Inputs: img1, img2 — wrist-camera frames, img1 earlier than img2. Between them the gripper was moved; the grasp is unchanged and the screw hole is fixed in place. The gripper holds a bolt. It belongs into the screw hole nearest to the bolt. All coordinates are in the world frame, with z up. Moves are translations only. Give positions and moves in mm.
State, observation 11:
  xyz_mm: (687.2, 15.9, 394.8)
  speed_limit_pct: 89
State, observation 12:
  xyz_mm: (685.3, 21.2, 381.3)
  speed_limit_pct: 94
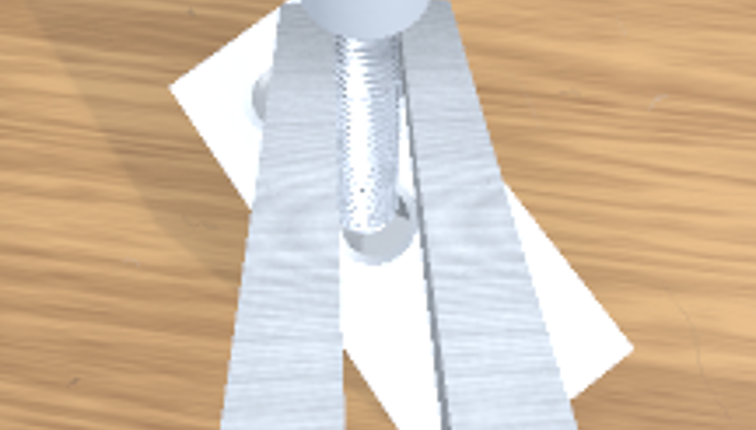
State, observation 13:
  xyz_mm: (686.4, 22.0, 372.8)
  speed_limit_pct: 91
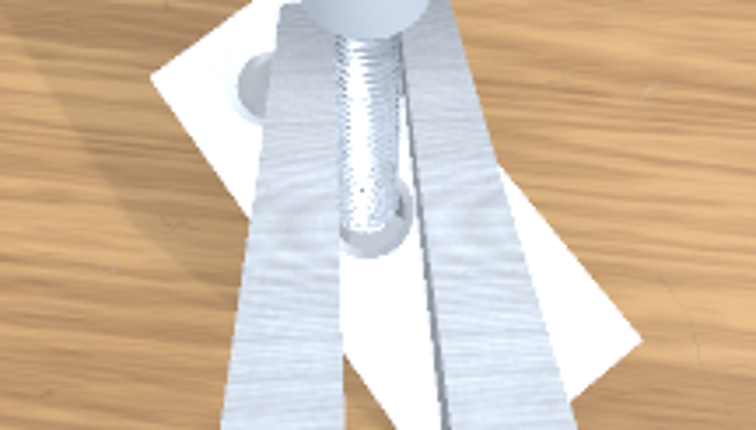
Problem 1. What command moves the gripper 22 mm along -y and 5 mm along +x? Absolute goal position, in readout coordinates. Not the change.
(691.4, 0.0, 372.8)

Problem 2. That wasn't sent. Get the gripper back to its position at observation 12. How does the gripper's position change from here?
(-1.1, -0.8, 8.5)
